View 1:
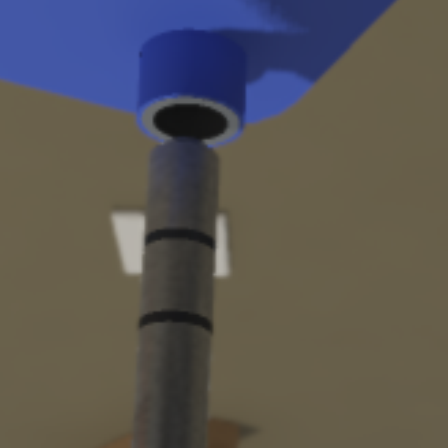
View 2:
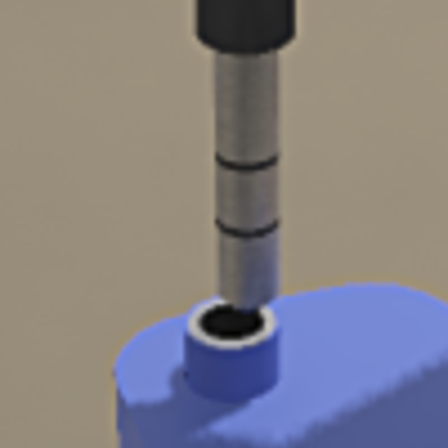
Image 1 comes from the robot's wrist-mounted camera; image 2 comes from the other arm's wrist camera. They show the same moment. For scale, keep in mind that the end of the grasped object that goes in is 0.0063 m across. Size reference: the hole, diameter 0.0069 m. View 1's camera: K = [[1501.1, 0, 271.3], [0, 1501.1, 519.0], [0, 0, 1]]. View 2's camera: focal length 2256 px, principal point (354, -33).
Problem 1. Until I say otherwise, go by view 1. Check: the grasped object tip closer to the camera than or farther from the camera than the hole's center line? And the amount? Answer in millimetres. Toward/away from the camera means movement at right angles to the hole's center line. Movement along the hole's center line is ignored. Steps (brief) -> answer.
View 1: tip at (185, 149), hole at (190, 122)
View 2: tip at (248, 298), hole at (231, 322)
Let g be the gap along the axis, d the offset away from view 1's camera, and s the offset to the right in view 1
s ≈ -0.4 mm
In view 1 it looks 2.4 mm out along the axis: 0.88 g + 0.48 d = 2.4
In view 2 it looks 1.7 mm across the axis (right is positive): -0.59 d - 0.81 s = 1.7
Solving: g = 4.0 mm, d = -2.3 mm
So: Closer, 2.3 mm
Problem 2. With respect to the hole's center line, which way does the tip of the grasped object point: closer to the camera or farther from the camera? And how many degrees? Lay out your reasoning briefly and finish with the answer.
If it were straight, the grasped object would be seen about 63° from end-on
It's seen about 63° from end-on
Its back end leans 63 - 63 = 0°
So: 0°
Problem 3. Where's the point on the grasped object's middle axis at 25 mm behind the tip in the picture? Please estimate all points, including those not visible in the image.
(170, 418)
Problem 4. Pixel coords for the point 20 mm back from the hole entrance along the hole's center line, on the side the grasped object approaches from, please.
(179, 329)
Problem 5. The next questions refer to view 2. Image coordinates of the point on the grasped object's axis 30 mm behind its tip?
(245, 32)
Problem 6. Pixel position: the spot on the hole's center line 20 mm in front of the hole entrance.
(229, 151)
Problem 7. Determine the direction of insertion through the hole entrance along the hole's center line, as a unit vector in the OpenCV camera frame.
[-0.01, 0.91, 0.42]
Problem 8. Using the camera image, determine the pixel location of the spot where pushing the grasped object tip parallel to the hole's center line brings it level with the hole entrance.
(249, 331)
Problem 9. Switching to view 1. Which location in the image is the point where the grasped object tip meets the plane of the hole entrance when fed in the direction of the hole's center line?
(187, 108)
